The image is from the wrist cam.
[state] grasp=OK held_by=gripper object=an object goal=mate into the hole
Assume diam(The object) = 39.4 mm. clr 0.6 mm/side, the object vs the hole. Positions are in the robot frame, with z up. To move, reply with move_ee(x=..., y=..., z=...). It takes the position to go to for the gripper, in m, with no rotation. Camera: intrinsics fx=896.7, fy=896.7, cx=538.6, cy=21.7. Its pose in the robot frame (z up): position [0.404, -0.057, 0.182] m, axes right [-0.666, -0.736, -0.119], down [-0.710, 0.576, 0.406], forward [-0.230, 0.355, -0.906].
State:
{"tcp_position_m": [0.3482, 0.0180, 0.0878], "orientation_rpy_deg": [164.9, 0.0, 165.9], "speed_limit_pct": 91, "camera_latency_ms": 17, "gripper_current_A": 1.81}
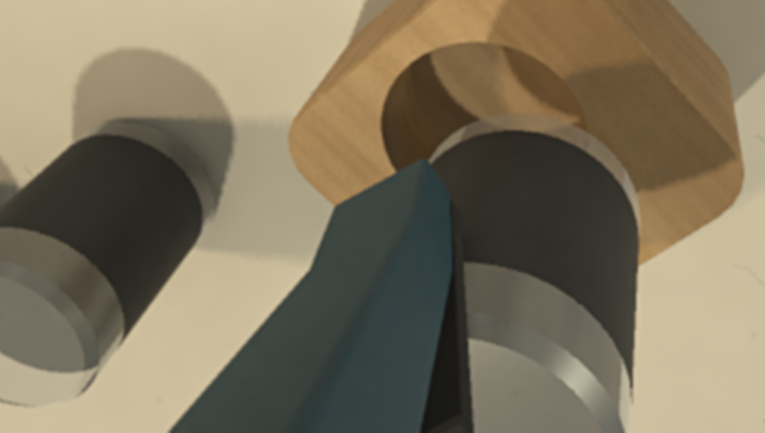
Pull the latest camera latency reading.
17 ms
